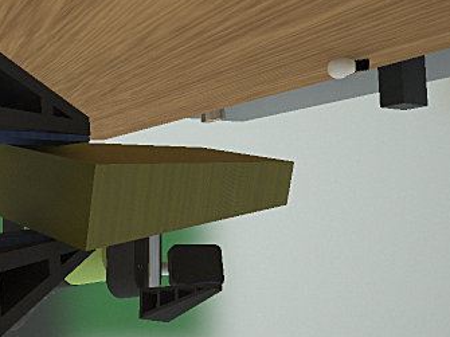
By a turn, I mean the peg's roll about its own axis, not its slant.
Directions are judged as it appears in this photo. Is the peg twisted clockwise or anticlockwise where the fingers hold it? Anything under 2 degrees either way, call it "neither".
Clockwise
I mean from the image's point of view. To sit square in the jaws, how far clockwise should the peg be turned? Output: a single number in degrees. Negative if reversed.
-13
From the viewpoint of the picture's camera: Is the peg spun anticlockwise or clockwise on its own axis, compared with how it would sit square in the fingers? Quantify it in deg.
Clockwise, 13 degrees
